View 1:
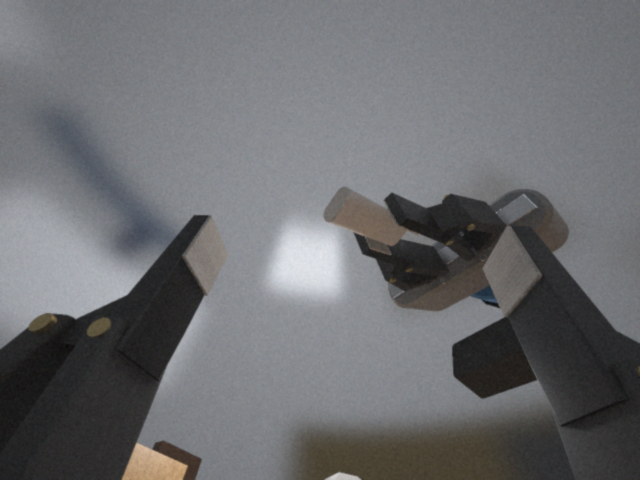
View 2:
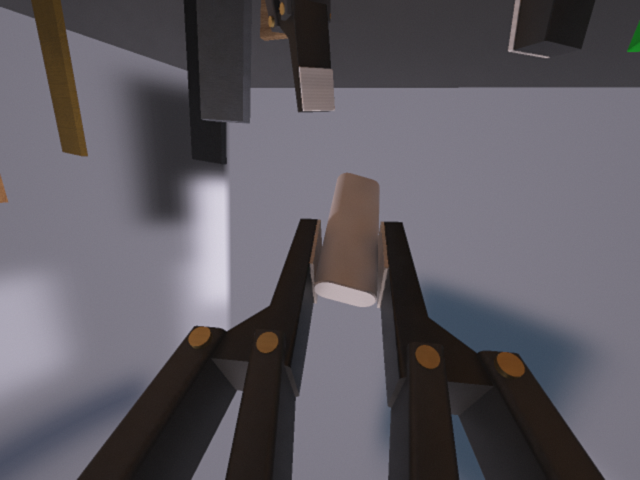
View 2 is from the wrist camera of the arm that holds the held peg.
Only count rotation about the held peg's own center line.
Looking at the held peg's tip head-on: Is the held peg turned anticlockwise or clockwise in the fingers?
Anticlockwise

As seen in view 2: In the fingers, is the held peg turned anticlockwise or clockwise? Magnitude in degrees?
15° clockwise

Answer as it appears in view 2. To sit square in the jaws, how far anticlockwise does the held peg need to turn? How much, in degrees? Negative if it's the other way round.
15

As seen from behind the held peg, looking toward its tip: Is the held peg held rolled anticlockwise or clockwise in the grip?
Clockwise
